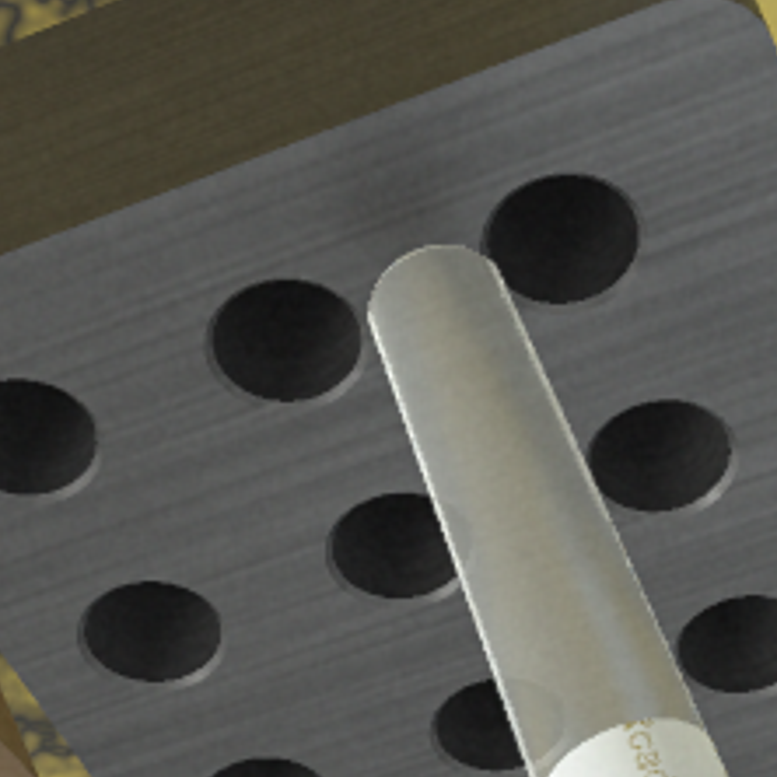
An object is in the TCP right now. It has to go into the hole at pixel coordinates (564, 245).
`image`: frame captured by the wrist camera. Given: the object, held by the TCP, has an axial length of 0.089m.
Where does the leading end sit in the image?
[433, 294]
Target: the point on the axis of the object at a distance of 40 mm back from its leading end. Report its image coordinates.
[606, 726]
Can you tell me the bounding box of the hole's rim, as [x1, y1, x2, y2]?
[487, 179, 640, 308]
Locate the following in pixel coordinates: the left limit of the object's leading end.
[373, 310]
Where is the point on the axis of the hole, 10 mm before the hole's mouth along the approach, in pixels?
[578, 317]
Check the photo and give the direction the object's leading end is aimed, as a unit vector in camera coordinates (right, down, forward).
[-0.25, -0.57, 0.78]
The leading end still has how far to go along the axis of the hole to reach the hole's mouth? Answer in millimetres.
9.8 mm
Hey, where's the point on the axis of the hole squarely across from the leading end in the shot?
[577, 316]
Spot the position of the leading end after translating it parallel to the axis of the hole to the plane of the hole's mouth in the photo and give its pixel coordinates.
[427, 223]
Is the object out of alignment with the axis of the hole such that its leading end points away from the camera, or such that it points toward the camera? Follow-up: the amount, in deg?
Toward, 6.9 deg
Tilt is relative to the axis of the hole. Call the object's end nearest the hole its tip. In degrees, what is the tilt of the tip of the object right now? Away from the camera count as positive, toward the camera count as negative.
-6.9°
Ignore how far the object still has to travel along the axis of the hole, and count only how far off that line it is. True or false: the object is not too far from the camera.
True
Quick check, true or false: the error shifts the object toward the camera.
True
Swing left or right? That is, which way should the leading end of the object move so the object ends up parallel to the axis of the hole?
Right
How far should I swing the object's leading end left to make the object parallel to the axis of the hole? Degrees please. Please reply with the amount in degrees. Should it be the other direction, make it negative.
-10.9
